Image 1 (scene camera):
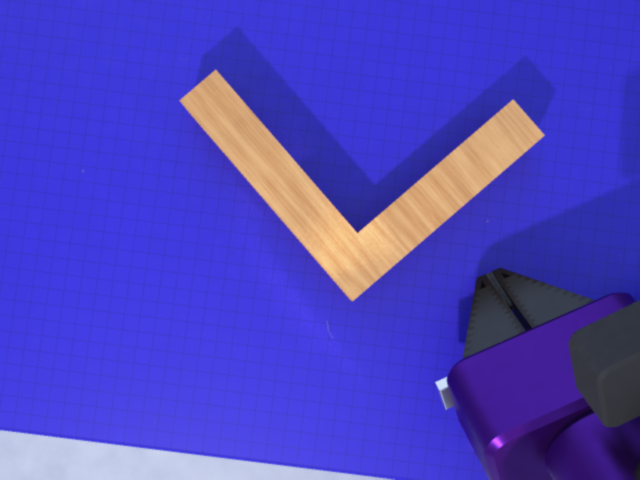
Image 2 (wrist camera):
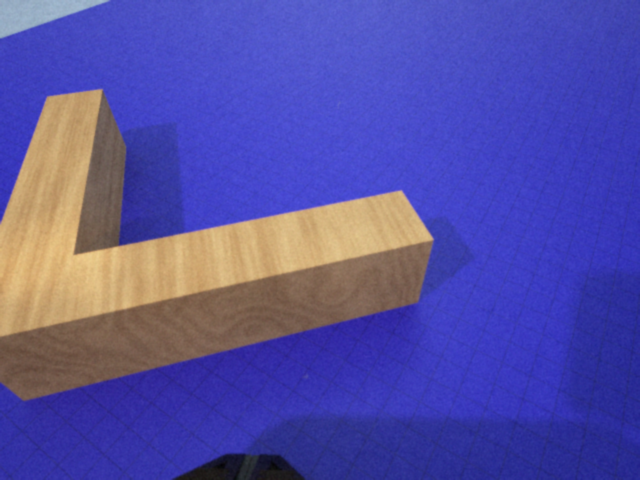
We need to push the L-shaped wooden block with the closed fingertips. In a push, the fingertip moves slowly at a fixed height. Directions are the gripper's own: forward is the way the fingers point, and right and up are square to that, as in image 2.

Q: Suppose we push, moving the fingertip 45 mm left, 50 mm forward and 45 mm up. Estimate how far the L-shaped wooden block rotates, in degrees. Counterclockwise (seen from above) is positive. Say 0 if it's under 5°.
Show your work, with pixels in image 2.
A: The push goes from [253, 464] to [157, 263].
In image 2, it goes mostly up.
The center of mass is at [146, 238]. Projected to the push's height, it's at [155, 257].
The push's line passes through the center of mass.
Pushing up, through the center of mass, slides it with almost no turn.
Answer: 0
